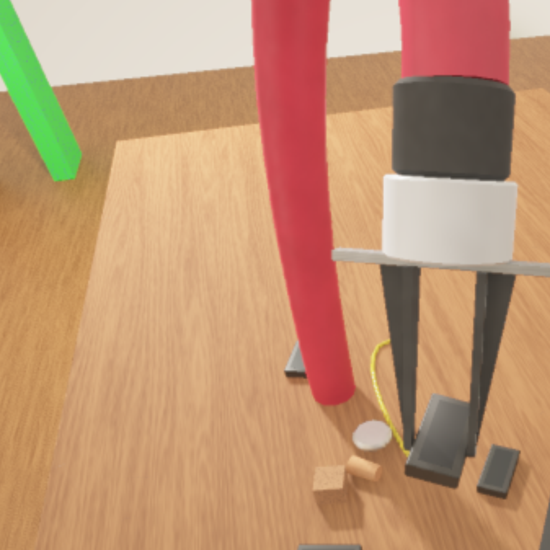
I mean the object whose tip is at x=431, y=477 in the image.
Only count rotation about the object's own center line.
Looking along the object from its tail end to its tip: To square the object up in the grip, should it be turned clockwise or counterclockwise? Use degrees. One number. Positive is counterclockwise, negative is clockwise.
-9
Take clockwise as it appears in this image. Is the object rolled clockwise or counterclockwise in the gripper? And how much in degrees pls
9° clockwise
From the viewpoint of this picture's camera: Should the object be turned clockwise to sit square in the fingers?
No
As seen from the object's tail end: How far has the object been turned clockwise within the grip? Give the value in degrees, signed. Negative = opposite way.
-9
